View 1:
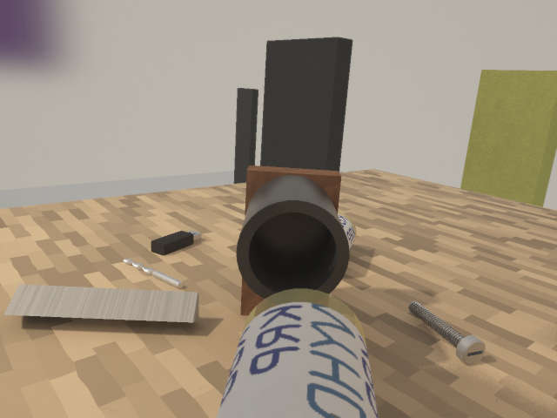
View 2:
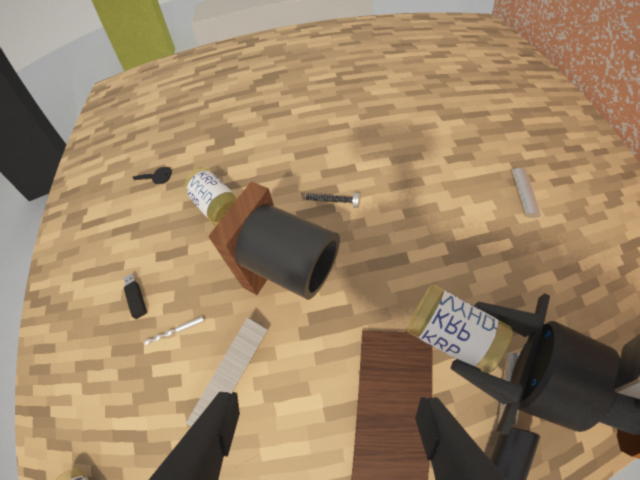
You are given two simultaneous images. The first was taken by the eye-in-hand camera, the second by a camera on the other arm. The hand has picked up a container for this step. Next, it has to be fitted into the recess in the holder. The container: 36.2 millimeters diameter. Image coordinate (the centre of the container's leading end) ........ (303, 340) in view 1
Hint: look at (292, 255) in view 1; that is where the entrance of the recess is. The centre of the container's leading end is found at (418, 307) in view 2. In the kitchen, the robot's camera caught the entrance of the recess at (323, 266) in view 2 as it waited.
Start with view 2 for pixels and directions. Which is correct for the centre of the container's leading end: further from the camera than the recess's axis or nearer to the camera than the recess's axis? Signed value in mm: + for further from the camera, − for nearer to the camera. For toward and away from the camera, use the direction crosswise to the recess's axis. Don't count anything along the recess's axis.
-0.6
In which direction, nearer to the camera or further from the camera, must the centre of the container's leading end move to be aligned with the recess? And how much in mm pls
Further, 0.6 mm
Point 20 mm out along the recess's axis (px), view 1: (293, 272)
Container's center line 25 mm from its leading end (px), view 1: (299, 399)
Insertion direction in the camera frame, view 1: [0.01, -0.27, 0.96]
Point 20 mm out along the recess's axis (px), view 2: (348, 278)
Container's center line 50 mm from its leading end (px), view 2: (481, 341)
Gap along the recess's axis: 71.8 mm
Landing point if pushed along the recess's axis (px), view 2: (324, 264)
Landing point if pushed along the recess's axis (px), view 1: (296, 252)
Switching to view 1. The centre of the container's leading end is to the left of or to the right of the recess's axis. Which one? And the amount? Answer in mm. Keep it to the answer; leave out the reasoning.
Right, 1.8 mm
